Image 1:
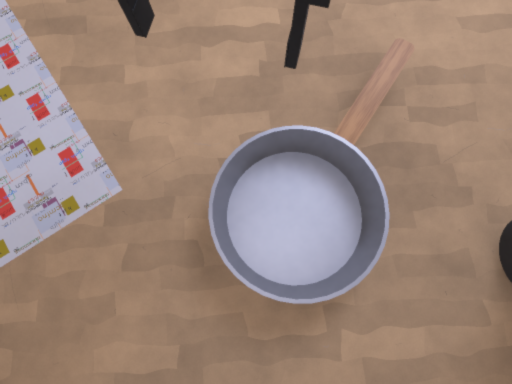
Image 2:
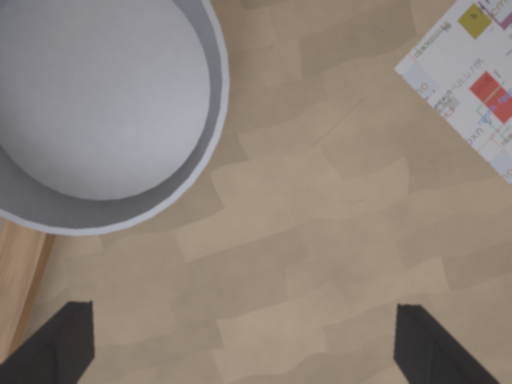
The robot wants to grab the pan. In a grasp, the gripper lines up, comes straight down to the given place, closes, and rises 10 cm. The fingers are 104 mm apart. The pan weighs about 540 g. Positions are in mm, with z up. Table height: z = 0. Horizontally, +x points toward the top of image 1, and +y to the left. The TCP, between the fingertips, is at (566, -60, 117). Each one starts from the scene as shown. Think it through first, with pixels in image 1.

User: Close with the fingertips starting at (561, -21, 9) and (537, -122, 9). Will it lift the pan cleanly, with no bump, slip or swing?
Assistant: Open fingertips: (193, 115) and (289, 136)
Their height above the table: 9 mm
Way in: a finger hits the pan at (293, 126).
Answer: No.

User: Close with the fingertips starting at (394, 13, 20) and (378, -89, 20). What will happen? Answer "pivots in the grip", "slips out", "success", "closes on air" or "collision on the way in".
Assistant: Open fingertips: (144, 279) and (258, 298)
Their height above the table: 20 mm
Way in: a finger hits the pan at (259, 292).
Answer: collision on the way in

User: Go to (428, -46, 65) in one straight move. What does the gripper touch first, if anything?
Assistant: Path of the gripper's tip: (218, 40) to (203, 236)
Height above the table: 117 mm to 65 mm
Nothing is in the way.
Answer: Nothing
